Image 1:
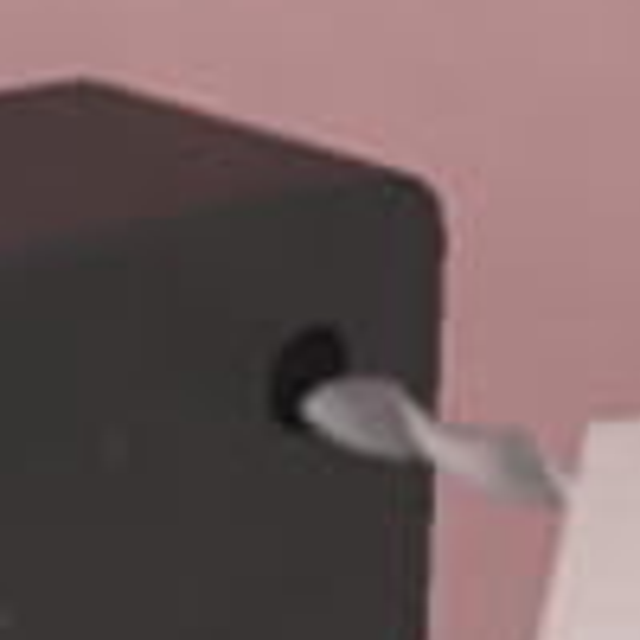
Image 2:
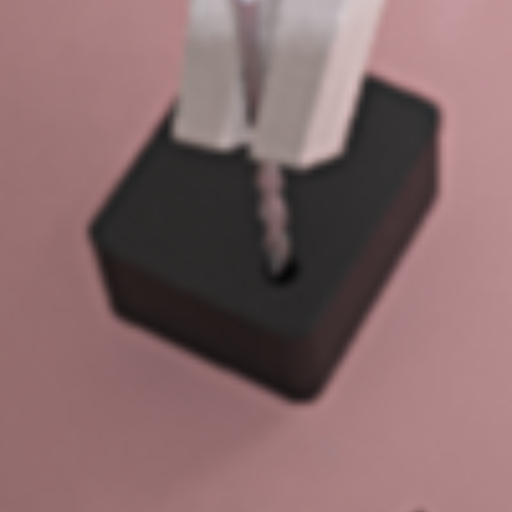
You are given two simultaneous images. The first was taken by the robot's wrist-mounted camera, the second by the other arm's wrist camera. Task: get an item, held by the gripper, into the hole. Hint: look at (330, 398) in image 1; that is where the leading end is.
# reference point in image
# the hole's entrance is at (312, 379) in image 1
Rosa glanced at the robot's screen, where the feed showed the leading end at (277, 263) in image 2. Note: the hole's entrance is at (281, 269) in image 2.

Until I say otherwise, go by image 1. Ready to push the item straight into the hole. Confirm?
Yes. It's lined up and straight, so guide it straight in.
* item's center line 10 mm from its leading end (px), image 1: (509, 464)
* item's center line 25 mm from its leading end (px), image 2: (264, 155)
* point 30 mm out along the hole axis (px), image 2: (266, 139)
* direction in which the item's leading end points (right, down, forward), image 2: [0.02, 0.52, 0.85]
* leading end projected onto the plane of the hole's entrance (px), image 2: (278, 267)
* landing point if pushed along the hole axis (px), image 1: (311, 391)
